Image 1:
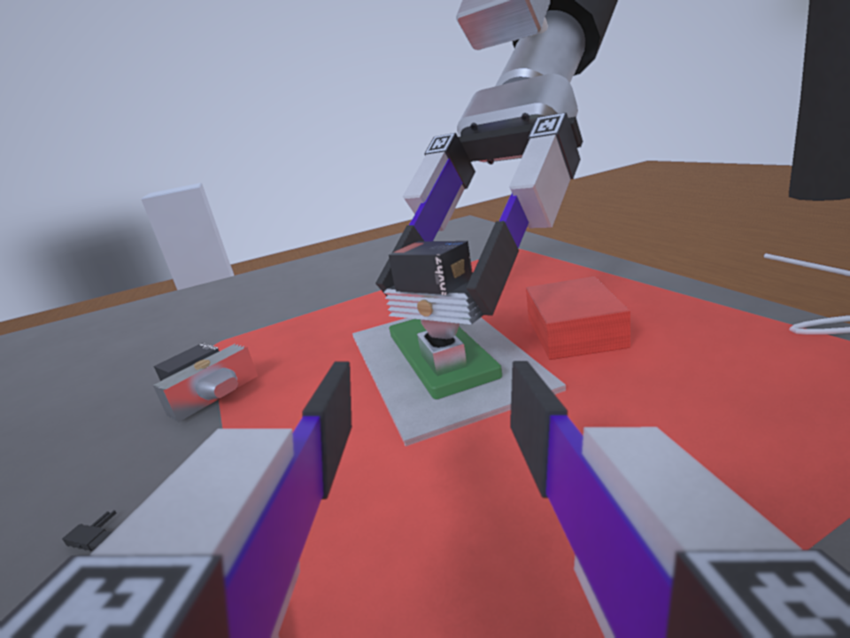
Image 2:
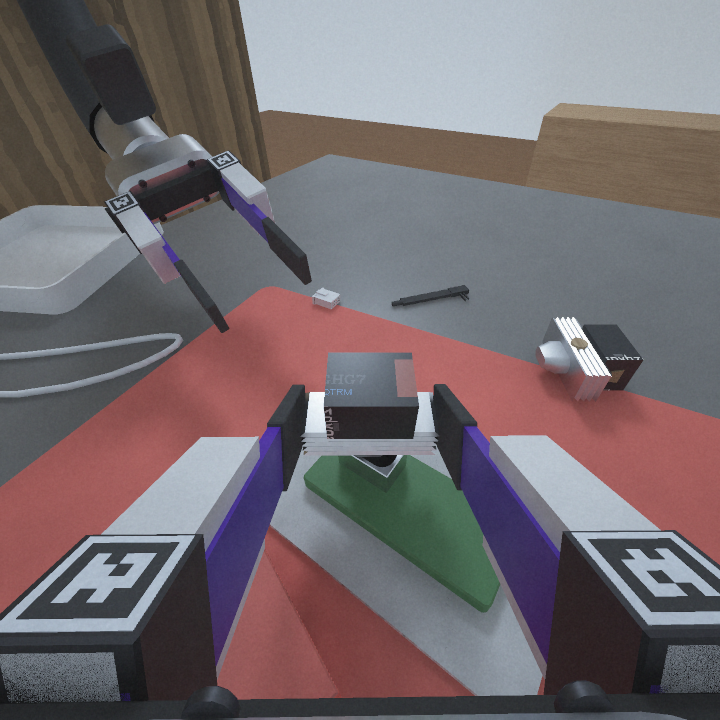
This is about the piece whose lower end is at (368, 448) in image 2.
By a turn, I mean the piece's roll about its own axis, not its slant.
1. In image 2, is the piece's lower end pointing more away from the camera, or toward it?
Away
